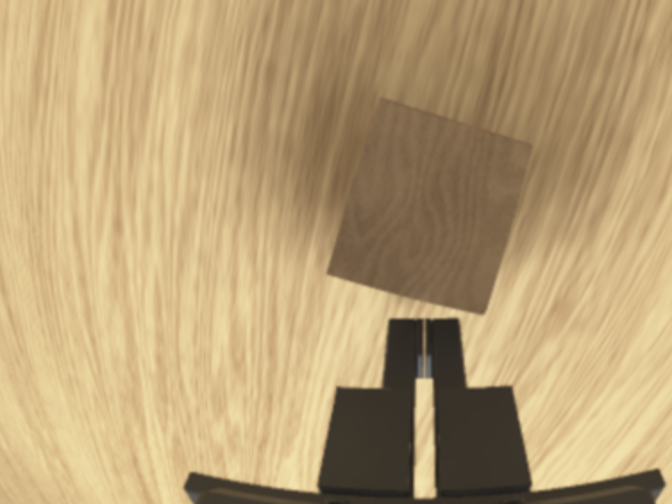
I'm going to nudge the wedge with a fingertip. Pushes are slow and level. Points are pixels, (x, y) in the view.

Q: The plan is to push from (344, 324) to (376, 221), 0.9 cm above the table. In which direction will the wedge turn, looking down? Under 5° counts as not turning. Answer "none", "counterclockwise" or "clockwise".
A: clockwise
